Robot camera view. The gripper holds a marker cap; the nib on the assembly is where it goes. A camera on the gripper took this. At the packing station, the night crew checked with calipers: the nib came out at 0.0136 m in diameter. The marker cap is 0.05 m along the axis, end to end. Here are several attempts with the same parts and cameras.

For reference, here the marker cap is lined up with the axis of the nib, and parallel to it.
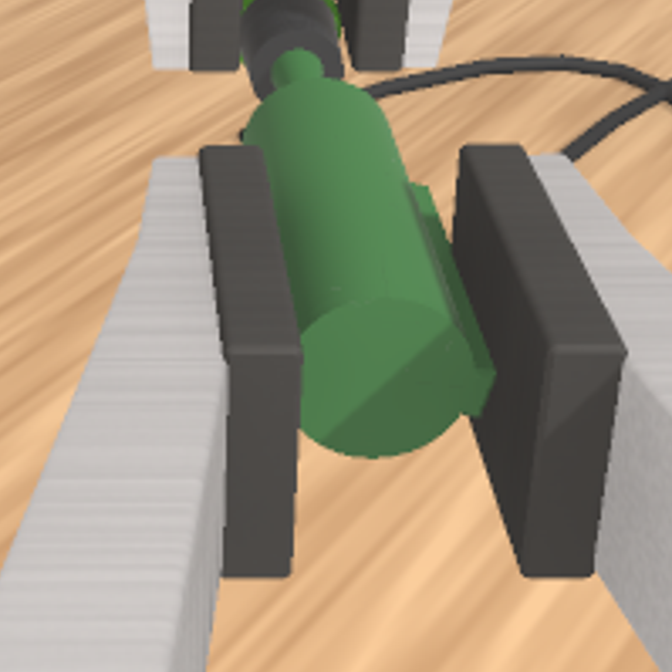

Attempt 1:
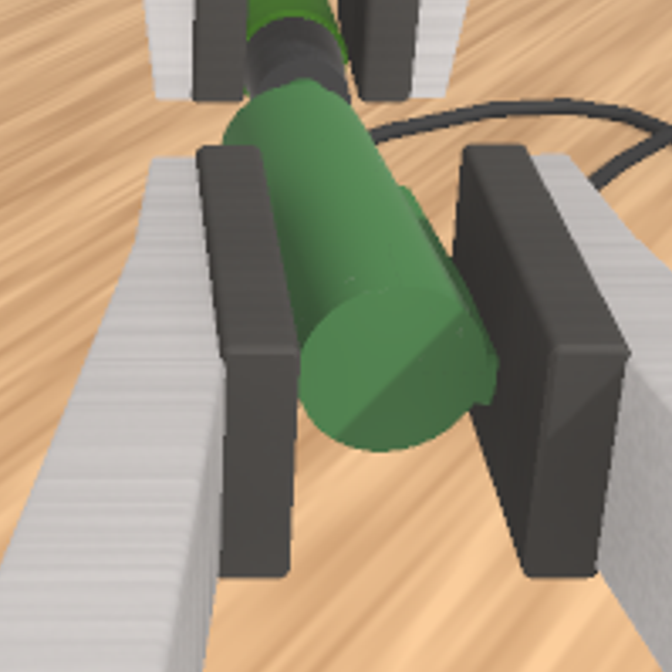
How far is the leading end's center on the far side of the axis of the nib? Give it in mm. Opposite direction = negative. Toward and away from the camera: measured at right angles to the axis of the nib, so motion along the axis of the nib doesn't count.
-1.0

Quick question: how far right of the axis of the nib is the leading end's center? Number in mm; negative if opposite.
-2.7

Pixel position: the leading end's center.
(292, 152)

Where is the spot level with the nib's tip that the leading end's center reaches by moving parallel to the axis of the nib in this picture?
(287, 131)

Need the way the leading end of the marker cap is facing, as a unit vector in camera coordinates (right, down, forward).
[-0.07, -0.39, 0.92]

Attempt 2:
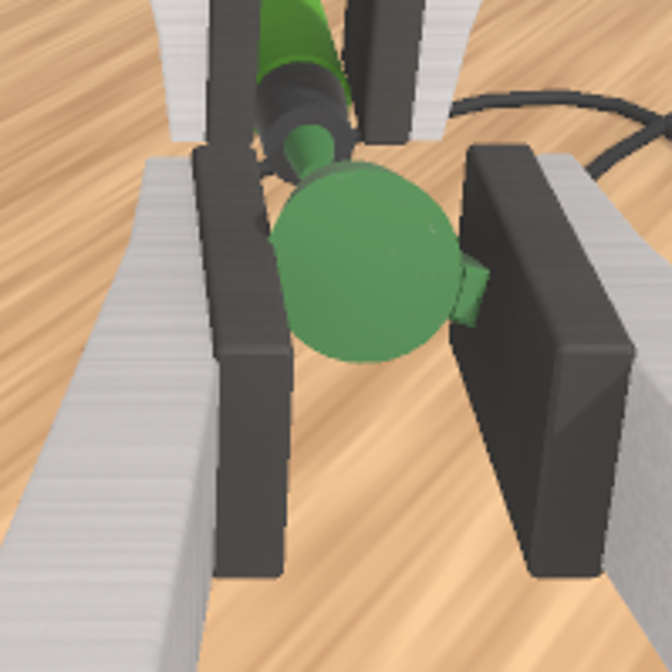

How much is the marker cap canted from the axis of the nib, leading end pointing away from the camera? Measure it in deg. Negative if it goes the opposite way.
27

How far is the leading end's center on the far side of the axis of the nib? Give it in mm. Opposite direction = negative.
-2.0

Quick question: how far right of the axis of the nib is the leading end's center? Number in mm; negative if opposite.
2.6

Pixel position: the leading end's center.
(353, 234)

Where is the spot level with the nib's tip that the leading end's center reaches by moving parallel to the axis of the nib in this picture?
(332, 159)

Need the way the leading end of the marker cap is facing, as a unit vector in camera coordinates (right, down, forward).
[0.15, 0.00, 0.99]

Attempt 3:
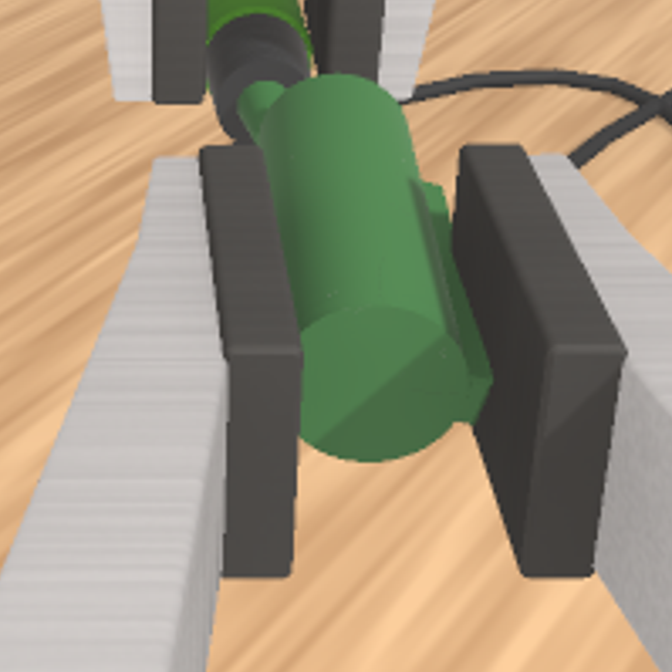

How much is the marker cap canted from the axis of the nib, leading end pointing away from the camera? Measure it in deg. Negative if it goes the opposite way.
-1

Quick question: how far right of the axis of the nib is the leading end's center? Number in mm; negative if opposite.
7.0

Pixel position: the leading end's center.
(333, 140)

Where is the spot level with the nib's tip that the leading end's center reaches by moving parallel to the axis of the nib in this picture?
(332, 137)

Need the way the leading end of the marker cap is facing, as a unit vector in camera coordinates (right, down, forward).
[0.07, -0.45, 0.89]

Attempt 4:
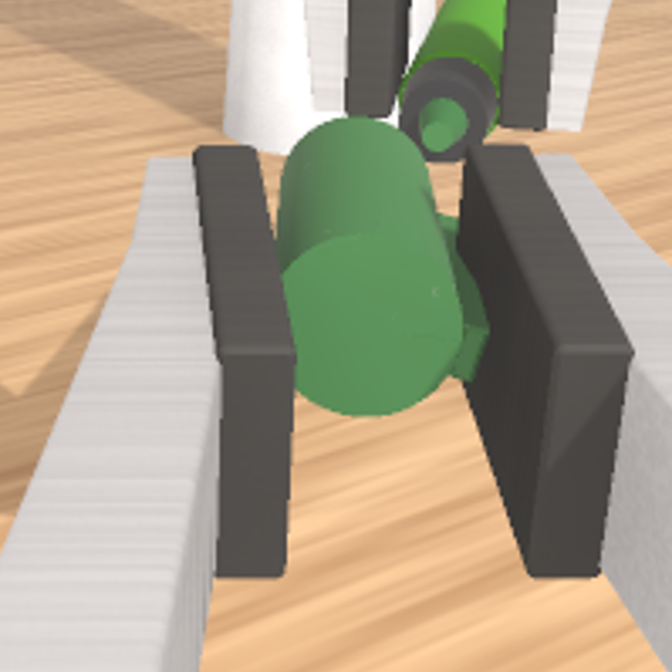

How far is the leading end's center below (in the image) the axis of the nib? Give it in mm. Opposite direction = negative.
-0.2

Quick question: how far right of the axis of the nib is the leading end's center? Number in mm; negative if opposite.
-7.3

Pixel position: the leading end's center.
(354, 187)

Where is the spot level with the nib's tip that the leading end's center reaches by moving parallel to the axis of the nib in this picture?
(382, 132)

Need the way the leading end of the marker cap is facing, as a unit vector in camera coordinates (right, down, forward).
[0.14, -0.22, 0.96]

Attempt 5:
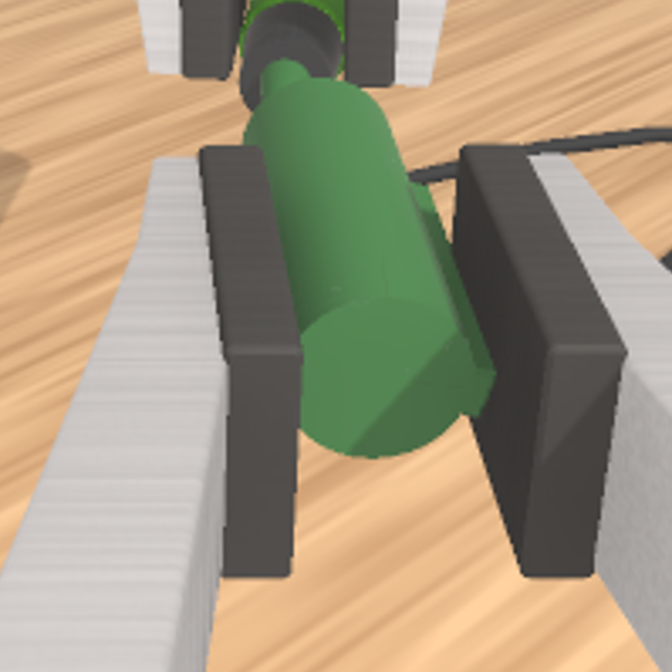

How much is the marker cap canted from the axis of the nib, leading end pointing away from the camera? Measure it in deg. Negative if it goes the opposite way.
-1

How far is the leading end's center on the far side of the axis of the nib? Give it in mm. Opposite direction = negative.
-1.7

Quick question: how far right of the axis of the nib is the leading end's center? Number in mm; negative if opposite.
5.2

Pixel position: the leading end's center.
(316, 145)

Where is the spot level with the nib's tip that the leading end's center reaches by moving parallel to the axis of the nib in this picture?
(322, 105)

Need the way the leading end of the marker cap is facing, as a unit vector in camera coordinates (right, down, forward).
[0.01, -0.43, 0.90]

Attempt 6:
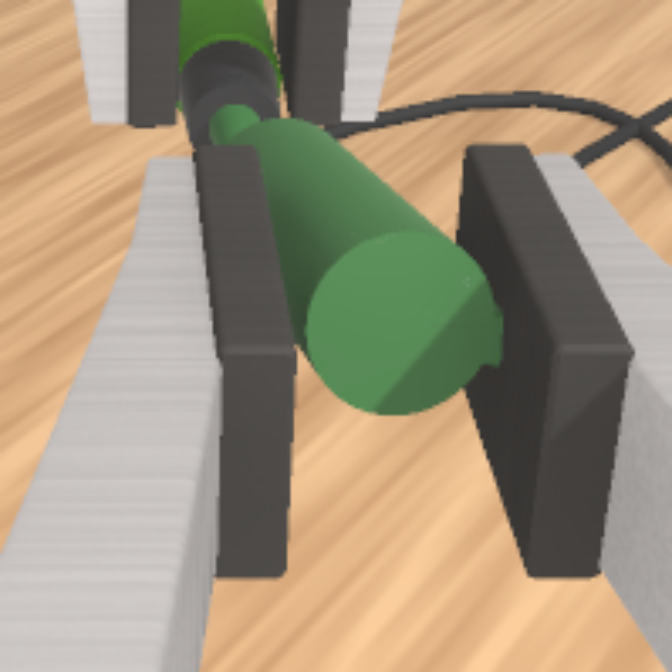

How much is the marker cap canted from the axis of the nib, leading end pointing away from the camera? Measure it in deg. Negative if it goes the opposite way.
10

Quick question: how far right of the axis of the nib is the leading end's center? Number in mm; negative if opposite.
4.0

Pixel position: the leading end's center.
(279, 189)

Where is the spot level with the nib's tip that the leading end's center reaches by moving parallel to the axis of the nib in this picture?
(272, 155)

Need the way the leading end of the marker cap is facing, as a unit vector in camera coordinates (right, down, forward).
[-0.11, -0.21, 0.97]

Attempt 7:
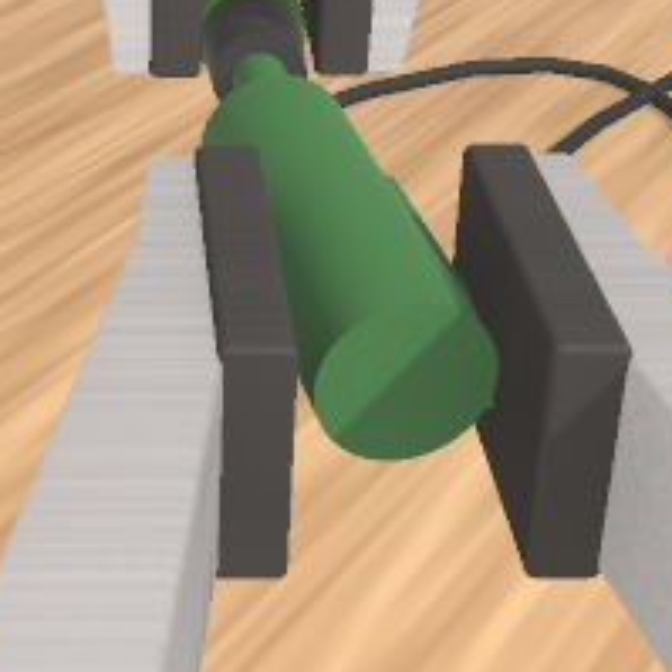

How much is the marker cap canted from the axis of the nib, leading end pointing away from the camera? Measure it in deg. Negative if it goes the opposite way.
-4

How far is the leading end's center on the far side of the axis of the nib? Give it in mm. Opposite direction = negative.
0.4

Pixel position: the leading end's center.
(273, 141)

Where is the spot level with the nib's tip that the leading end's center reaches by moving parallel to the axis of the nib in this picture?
(266, 110)

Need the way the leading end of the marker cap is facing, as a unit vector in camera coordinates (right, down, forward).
[-0.14, -0.45, 0.88]
